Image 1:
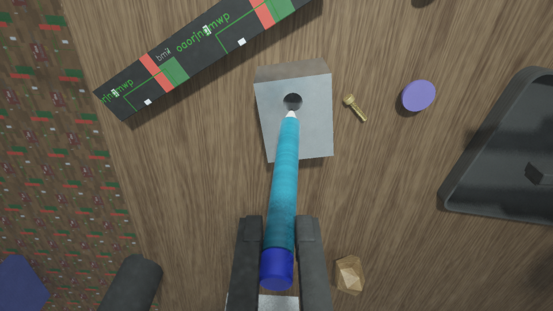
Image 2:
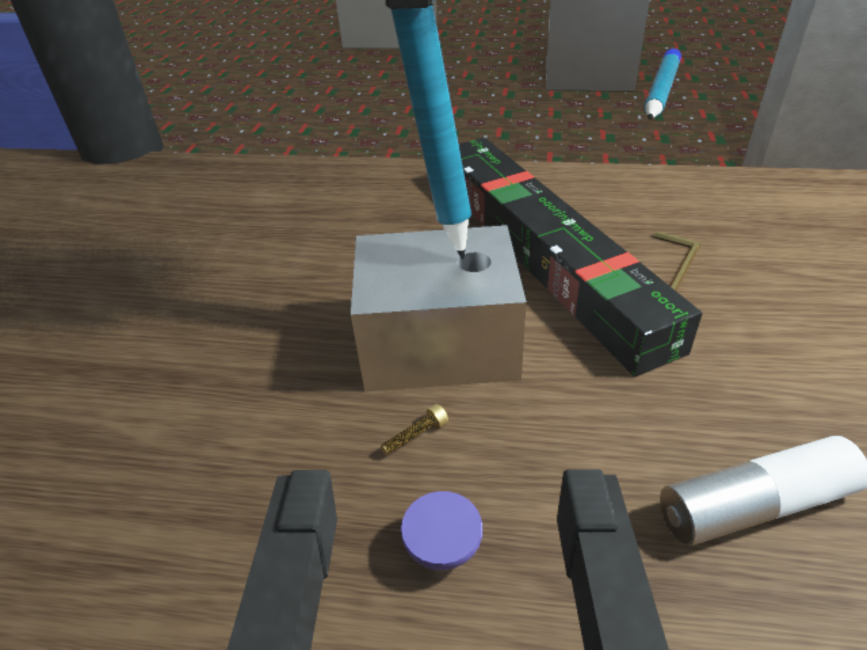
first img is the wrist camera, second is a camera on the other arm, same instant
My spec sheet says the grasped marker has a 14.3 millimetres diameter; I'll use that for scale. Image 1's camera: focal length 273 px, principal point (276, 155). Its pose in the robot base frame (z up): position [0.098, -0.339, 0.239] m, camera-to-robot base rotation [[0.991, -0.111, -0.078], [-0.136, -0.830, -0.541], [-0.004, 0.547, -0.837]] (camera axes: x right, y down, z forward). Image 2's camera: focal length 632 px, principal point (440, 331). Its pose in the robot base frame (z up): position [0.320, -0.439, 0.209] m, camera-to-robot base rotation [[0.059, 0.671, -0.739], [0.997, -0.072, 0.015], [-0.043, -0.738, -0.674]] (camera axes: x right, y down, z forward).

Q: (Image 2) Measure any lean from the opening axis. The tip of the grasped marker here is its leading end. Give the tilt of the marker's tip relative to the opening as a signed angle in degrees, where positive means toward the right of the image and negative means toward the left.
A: +8.8°

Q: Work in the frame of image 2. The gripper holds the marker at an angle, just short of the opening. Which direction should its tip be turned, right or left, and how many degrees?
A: Left, 8.8 degrees

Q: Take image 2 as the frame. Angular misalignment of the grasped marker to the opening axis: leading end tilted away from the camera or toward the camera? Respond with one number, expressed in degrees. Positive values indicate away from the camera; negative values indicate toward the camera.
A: -5.7

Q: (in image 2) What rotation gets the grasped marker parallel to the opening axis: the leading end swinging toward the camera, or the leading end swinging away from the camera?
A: away

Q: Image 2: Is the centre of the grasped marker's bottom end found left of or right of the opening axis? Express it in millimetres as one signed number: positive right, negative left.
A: -5.0

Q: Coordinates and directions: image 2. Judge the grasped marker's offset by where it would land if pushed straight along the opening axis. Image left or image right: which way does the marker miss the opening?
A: Image left

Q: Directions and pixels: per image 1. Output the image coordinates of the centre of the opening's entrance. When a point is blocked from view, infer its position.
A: (292, 102)

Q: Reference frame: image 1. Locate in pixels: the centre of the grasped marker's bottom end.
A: (291, 109)

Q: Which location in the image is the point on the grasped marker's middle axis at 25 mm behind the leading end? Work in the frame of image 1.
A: (289, 129)

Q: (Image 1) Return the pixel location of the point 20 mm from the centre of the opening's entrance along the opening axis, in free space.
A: (294, 113)

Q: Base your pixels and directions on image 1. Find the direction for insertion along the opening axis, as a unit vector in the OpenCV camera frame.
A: [0.00, -0.55, 0.84]

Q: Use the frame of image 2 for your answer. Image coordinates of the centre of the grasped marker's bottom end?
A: (462, 258)

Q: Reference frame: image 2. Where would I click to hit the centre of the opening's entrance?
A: (474, 262)

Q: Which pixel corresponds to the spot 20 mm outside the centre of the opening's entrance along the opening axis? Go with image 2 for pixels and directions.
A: (473, 222)

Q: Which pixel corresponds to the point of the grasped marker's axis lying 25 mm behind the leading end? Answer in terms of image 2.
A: (452, 206)

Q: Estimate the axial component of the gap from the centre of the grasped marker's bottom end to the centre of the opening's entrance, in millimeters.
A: 1.4

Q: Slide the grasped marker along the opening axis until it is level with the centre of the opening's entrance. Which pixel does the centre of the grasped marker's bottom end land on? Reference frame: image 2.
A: (462, 260)

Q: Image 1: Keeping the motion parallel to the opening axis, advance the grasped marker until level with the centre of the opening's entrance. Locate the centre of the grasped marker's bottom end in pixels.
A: (291, 108)

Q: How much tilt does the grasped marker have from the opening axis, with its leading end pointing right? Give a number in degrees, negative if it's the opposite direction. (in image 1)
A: 6.3

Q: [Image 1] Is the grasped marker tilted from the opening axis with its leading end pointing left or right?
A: right
